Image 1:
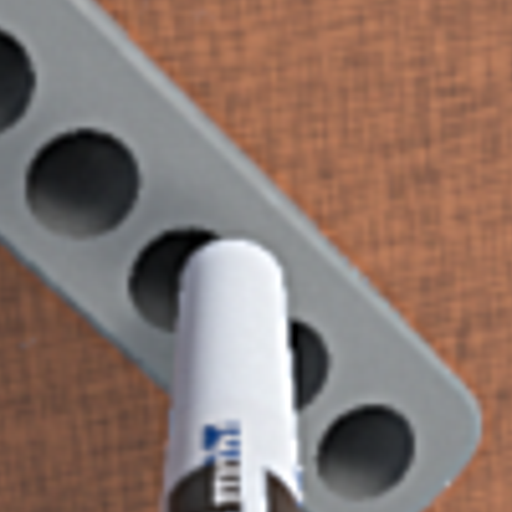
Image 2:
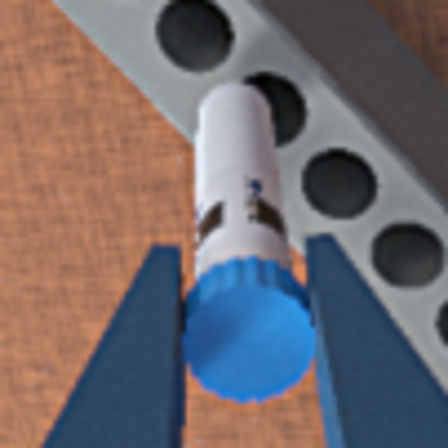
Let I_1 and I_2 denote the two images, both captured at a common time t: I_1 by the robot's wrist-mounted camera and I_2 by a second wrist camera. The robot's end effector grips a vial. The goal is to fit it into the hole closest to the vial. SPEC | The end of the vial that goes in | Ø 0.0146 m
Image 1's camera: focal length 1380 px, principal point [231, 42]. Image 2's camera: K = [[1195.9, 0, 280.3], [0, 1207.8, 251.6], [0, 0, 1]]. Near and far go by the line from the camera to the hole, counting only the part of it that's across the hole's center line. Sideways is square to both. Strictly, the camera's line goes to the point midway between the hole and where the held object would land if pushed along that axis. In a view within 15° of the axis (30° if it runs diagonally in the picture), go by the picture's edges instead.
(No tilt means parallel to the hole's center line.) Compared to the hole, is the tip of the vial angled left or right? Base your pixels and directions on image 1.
Right.
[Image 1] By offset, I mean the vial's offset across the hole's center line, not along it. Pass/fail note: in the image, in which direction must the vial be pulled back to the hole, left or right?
Left
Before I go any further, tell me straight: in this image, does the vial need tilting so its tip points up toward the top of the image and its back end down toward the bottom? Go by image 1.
No
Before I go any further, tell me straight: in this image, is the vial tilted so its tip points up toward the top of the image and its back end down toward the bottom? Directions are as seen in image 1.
Yes
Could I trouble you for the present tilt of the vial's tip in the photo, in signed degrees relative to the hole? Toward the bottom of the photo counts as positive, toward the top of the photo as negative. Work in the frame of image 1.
-2°
